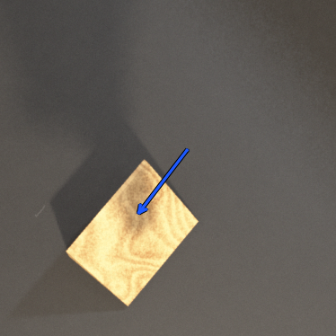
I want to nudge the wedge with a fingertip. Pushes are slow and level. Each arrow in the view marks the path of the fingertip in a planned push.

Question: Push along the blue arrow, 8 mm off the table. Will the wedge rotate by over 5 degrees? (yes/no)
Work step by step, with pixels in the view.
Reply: The push goes from [187, 149] to [138, 212].
In the view, it goes mostly down.
The center of mass is at [126, 229].
The push's line passes through the center of mass.
Pushing down, through the center of mass, slides it with almost no turn.
Answer: no
